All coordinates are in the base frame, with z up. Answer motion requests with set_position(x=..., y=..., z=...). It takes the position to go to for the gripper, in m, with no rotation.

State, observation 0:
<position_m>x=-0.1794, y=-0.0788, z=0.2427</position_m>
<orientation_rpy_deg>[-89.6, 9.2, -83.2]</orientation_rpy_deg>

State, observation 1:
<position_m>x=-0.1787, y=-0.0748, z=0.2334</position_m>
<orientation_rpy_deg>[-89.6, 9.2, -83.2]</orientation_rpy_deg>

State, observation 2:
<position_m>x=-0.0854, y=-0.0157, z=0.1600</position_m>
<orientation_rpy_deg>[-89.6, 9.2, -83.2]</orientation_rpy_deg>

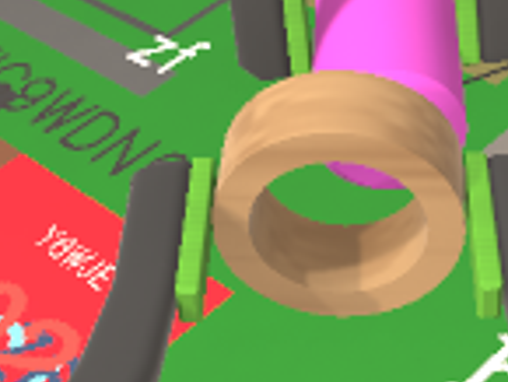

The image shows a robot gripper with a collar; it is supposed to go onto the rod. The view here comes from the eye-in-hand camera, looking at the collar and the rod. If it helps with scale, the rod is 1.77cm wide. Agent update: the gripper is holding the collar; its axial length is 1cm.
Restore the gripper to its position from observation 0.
set_position(x=-0.1794, y=-0.0788, z=0.2427)

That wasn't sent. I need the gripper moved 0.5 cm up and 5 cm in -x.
set_position(x=-0.1354, y=-0.0157, z=0.1650)

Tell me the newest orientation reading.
[-89.6, 9.2, -83.2]
